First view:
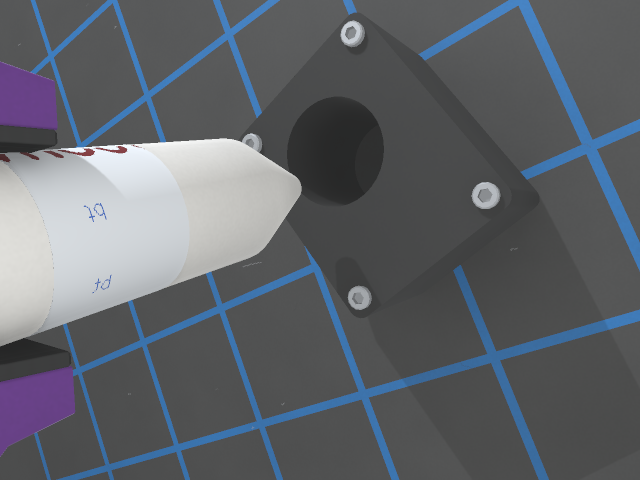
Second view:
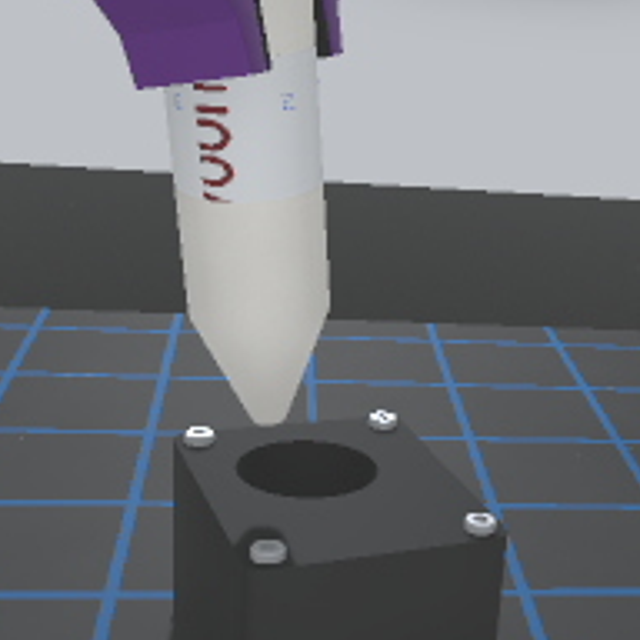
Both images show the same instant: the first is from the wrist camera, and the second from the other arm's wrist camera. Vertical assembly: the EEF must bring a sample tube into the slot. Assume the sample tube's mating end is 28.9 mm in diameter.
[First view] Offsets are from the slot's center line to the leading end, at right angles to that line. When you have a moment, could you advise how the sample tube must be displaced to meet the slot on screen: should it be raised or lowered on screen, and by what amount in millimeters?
Raised, 11.4 mm
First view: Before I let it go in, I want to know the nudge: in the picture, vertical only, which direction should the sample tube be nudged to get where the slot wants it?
Up
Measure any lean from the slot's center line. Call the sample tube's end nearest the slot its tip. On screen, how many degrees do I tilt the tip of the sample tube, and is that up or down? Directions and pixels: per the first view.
8.6°, down
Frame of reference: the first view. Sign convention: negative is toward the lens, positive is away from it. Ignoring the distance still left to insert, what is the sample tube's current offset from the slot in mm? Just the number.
3.6
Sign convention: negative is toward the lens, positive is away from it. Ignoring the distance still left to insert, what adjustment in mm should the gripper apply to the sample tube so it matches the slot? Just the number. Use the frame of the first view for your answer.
-3.6
